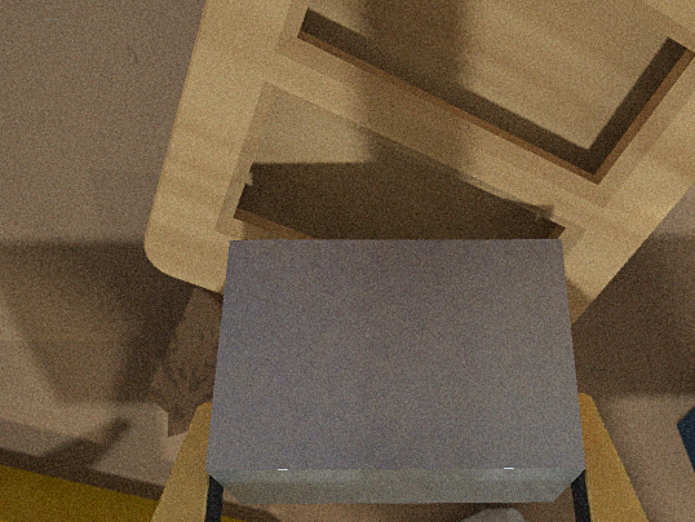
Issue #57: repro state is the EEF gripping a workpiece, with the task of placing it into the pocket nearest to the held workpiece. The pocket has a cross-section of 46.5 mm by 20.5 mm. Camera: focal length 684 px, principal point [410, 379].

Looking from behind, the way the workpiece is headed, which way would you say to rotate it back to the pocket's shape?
Clockwise.

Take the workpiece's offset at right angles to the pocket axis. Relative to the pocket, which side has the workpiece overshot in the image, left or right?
Left

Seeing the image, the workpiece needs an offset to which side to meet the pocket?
The right

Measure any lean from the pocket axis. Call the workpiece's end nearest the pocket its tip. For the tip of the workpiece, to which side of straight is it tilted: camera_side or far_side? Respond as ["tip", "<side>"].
["tip", "camera_side"]

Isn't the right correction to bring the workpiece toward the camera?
Yes
